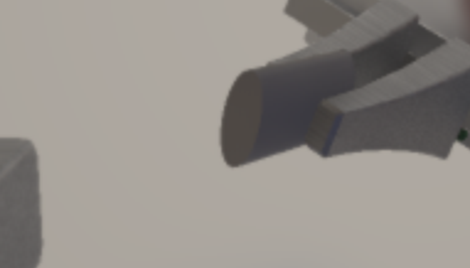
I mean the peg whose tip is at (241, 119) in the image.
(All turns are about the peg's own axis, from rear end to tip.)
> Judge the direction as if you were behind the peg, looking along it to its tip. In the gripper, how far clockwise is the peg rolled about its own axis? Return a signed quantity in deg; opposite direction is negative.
+9

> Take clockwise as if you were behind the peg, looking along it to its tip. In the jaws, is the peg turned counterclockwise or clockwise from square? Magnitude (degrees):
Clockwise, 9°

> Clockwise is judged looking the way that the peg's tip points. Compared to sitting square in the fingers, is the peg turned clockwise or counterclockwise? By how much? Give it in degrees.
Clockwise, 9°

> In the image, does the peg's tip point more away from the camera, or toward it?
Toward

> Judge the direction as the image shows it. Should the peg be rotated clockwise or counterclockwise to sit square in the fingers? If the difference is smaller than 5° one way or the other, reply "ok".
Clockwise
